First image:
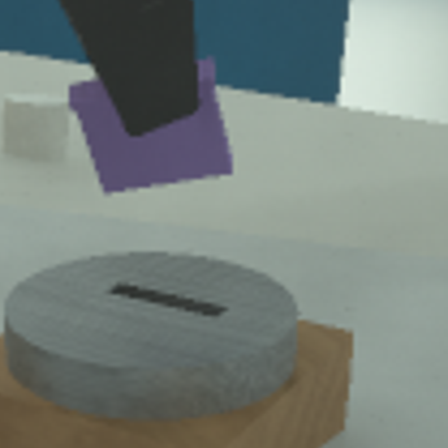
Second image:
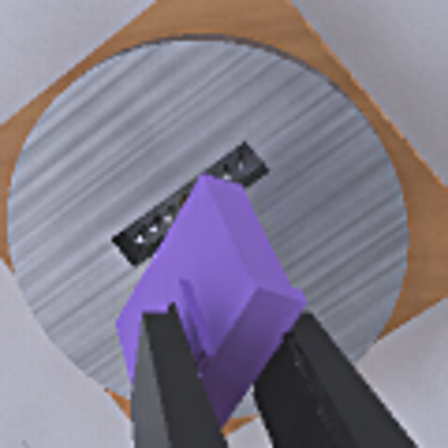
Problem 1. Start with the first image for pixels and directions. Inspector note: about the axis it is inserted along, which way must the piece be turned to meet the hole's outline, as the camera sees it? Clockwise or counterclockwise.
clockwise

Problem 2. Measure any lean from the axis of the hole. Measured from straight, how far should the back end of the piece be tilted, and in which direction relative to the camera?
24°, away from the camera

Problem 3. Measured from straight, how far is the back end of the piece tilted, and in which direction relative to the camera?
24°, toward the camera

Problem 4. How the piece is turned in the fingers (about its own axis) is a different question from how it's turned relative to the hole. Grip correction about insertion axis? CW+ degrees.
-20°

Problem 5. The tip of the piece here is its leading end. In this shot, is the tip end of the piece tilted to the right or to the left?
It's tilted to the right.
